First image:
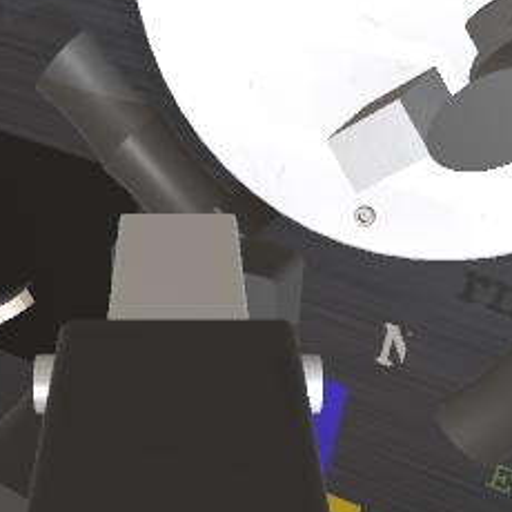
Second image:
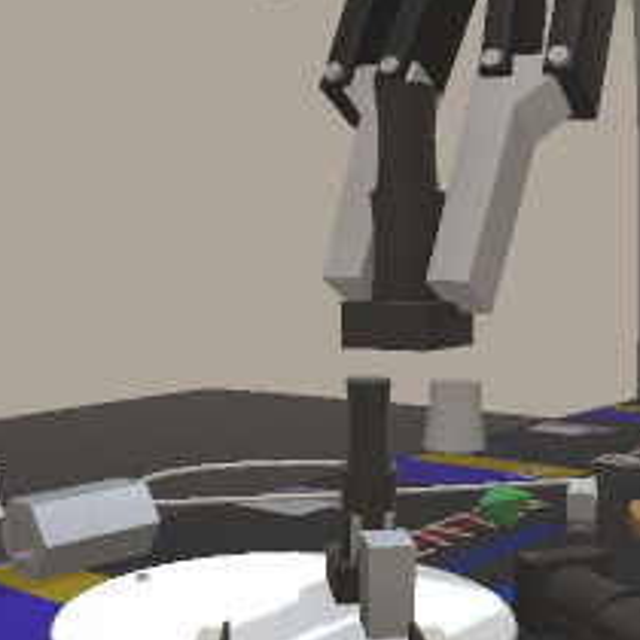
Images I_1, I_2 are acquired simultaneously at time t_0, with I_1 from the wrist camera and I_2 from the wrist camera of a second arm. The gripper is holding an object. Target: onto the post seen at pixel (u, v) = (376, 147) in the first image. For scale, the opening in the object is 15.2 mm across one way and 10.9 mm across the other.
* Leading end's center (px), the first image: (220, 296)
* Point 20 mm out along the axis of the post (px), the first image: (335, 188)
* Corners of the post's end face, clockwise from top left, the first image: (324, 140), (398, 98), (430, 155), (356, 193)
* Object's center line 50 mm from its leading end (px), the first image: (16, 495)
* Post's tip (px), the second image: (387, 537)
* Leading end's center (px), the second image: (409, 346)
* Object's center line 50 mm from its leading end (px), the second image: (406, 108)
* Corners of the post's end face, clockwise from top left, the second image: (359, 530), (404, 529), (416, 545), (368, 547)
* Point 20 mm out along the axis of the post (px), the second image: (387, 451)
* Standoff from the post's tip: 44.2 mm
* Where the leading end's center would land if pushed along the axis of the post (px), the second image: (407, 550)
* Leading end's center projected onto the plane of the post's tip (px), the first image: (329, 190)
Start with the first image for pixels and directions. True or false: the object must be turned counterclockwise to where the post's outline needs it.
True
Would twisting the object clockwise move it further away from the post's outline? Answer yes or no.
Yes
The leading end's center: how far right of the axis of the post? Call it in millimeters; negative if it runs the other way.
-7.7
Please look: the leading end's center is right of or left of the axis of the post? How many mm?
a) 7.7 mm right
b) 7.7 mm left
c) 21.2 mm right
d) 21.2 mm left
b
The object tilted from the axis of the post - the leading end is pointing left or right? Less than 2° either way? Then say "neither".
neither
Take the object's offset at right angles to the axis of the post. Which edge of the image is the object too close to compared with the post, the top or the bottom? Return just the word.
bottom
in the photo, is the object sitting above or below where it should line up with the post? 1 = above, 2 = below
2
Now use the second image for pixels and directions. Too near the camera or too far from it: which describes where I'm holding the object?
Too near the camera.
